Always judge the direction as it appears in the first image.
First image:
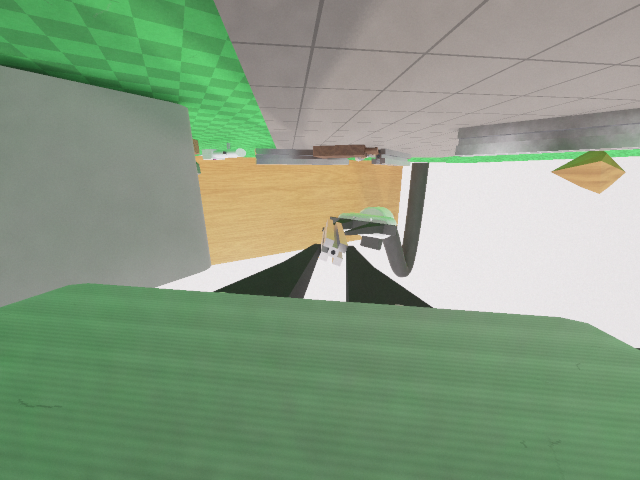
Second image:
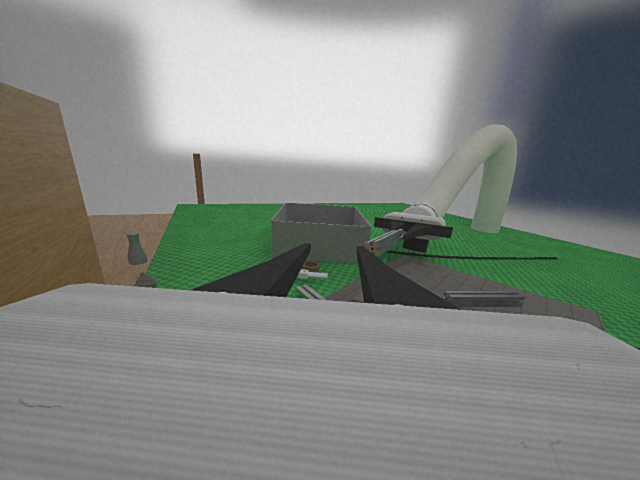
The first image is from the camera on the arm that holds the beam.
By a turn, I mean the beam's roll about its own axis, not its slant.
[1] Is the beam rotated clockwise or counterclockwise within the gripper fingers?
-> clockwise
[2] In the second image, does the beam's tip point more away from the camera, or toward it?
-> toward
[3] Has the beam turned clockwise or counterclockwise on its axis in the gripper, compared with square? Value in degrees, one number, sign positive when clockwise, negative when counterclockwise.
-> 18.2
